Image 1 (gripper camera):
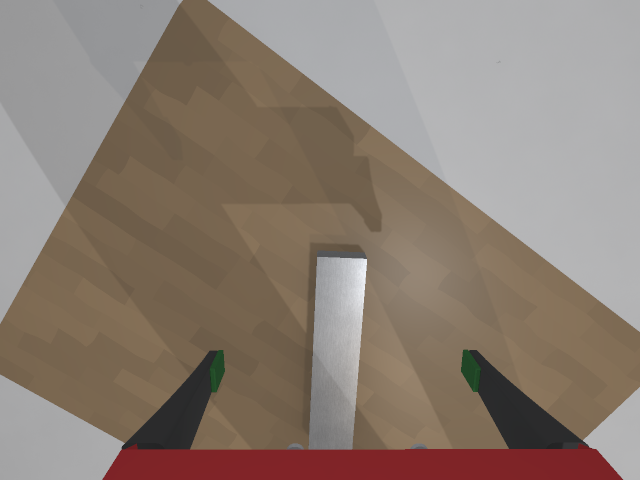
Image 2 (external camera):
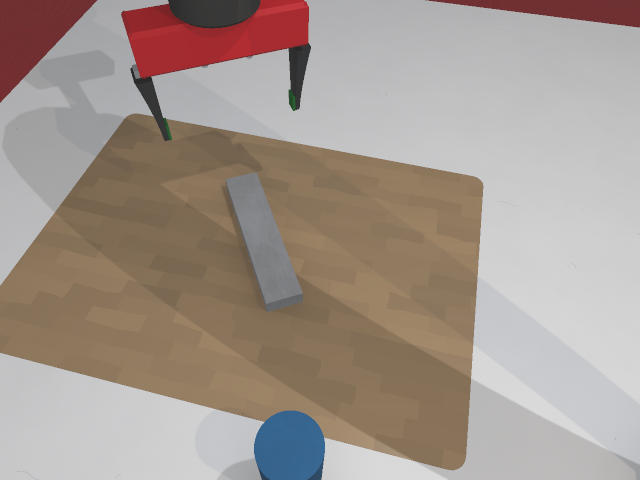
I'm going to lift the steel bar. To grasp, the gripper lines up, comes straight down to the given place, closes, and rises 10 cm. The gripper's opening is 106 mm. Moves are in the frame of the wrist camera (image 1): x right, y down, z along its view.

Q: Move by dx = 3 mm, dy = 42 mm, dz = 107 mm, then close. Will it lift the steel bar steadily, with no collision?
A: Yes
